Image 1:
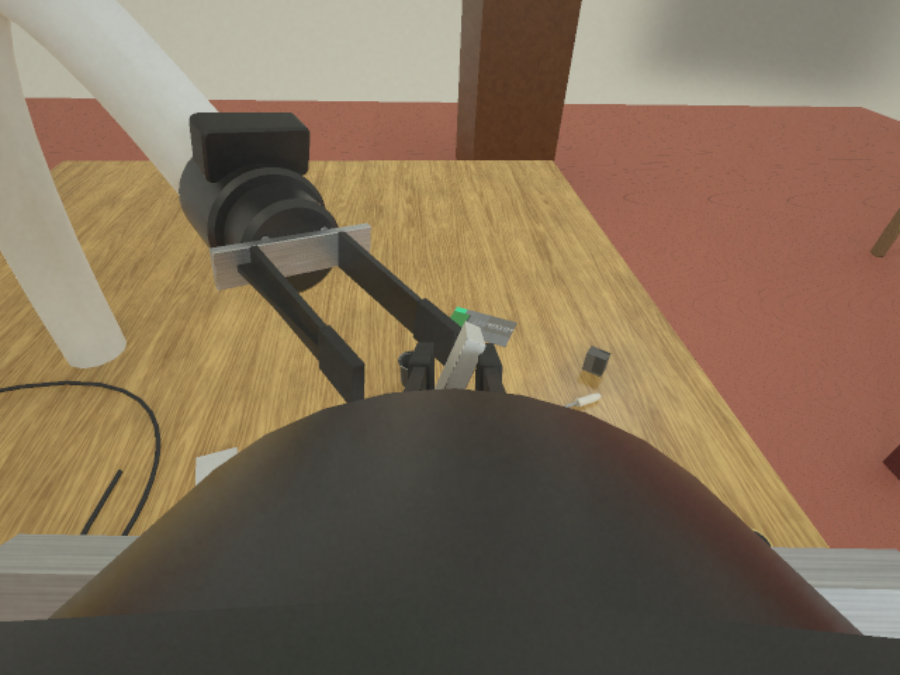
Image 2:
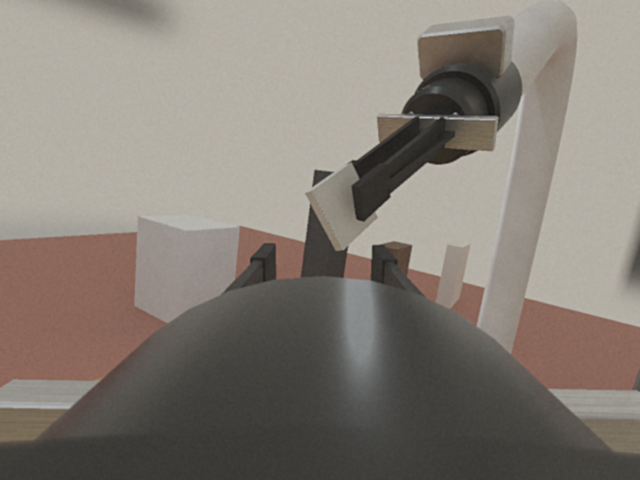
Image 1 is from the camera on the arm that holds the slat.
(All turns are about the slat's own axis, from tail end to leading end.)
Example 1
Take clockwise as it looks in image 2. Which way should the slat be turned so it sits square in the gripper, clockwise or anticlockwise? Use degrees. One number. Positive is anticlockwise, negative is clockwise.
-23
